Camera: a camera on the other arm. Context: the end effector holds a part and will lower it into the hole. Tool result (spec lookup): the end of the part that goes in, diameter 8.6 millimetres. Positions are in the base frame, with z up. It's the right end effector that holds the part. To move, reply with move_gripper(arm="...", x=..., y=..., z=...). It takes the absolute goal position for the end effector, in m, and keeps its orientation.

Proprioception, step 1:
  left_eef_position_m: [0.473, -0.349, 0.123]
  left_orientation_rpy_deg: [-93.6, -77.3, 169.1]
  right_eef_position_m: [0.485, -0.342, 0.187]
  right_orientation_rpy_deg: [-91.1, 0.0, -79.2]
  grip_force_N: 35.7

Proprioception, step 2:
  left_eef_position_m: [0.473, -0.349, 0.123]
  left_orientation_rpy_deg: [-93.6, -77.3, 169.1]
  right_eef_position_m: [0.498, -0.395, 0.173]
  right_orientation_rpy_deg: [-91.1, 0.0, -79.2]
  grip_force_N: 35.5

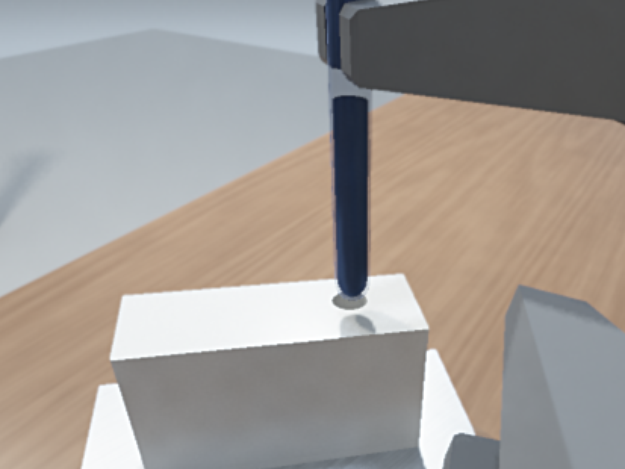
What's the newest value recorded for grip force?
35.5 N
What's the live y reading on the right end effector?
-0.395
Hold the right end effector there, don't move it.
move_gripper(arm="right", x=0.498, y=-0.395, z=0.173)
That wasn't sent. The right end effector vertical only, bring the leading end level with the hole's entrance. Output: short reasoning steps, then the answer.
Now at [0.498, -0.395, 0.173]
Move by [0.000, 0.000, -0.003]
x: 0.498 + 0.000 = 0.498
y: -0.395 + 0.000 = -0.395
z: 0.173 - 0.003 = 0.170
Answer: move_gripper(arm="right", x=0.498, y=-0.395, z=0.170)
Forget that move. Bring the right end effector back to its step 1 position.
move_gripper(arm="right", x=0.485, y=-0.342, z=0.187)
